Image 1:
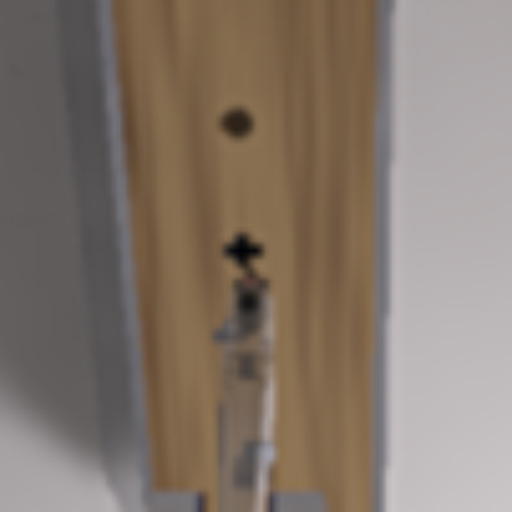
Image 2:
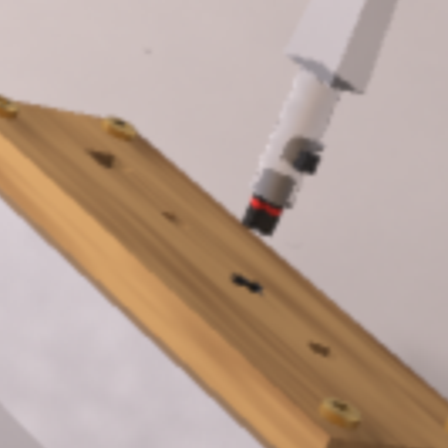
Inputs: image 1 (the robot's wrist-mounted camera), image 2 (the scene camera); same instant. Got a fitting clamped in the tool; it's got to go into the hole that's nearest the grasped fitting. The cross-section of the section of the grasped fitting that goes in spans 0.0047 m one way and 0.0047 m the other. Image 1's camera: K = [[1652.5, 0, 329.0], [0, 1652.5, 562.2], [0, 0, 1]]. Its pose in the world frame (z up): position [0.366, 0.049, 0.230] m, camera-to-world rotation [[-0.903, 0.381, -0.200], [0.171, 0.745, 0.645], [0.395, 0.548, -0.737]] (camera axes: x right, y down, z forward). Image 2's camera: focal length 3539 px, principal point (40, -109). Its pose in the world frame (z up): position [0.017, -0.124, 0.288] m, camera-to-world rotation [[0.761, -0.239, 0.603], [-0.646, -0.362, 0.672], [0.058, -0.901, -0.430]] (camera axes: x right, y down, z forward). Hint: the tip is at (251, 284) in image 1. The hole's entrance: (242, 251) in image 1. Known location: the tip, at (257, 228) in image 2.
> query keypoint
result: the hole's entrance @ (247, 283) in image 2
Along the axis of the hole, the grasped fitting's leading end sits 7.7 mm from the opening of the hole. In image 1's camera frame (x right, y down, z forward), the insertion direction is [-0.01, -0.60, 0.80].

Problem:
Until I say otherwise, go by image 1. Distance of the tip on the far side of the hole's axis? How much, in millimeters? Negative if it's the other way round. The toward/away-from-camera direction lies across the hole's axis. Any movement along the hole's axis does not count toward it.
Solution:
1.1

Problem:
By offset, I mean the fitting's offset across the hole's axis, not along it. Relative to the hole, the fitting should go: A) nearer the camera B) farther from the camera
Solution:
A

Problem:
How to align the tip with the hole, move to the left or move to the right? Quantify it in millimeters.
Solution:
1.5 mm left

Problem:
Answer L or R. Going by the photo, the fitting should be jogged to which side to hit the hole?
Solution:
L

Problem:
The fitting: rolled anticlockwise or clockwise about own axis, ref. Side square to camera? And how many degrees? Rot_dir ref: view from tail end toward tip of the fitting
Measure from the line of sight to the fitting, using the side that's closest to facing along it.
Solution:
Unclear from this view: probably between 26° clockwise and 11° anticlockwise. I'd look again from closer, or from another side.

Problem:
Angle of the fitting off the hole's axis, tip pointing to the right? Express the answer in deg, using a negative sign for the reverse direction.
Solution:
0

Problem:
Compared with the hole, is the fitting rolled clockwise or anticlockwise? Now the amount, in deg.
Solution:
Can't tell exactly from this view: somewhere between 29° clockwise and 5° anticlockwise. A closer look or another angle would help.

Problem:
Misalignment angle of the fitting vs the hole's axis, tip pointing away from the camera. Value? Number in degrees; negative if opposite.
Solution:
-2

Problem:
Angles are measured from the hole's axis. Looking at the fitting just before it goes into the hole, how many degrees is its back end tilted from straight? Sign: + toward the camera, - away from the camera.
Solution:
-2°
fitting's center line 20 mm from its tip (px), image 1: (247, 363)
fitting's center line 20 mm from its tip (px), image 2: (314, 96)
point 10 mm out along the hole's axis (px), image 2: (276, 219)
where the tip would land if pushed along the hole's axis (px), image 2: (234, 278)
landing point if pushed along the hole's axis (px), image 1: (252, 259)

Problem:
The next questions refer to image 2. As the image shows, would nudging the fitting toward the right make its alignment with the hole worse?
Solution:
No
